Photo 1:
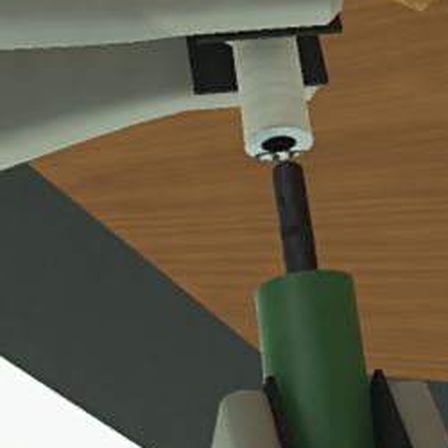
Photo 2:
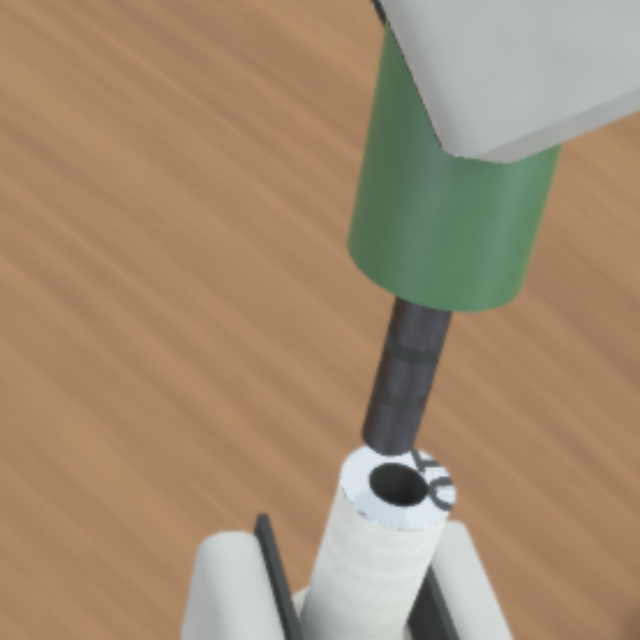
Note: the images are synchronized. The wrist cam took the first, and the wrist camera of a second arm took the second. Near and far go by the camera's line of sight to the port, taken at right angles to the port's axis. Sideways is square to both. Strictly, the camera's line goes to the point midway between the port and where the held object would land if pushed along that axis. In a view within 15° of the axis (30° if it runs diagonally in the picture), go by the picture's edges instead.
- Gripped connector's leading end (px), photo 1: [286, 165]
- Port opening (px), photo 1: [278, 143]
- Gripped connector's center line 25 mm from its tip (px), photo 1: [317, 391]
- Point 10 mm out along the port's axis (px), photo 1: [289, 226]
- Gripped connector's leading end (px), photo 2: [385, 443]
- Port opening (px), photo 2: [398, 484]
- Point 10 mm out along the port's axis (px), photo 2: [435, 366]
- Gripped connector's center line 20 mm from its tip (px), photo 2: [458, 164]
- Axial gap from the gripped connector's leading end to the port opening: 4 mm
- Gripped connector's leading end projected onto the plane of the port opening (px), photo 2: [373, 483]
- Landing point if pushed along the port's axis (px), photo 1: [282, 136]

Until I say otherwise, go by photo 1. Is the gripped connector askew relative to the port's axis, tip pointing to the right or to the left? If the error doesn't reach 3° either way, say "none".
none

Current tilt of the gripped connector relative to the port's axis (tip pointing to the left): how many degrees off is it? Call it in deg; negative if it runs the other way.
+1

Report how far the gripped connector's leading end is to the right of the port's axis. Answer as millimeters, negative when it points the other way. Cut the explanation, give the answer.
0

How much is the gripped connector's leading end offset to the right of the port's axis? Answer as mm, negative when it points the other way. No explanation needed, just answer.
0

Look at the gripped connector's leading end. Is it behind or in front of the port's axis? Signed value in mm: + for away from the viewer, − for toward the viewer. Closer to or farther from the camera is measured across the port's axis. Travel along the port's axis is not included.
-2

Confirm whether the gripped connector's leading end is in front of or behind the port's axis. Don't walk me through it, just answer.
In front

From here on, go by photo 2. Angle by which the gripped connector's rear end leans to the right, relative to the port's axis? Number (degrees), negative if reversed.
-1

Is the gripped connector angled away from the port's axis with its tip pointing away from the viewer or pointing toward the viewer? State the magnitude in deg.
Toward, 1°

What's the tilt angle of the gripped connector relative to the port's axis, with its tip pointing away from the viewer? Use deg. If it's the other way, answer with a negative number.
-1
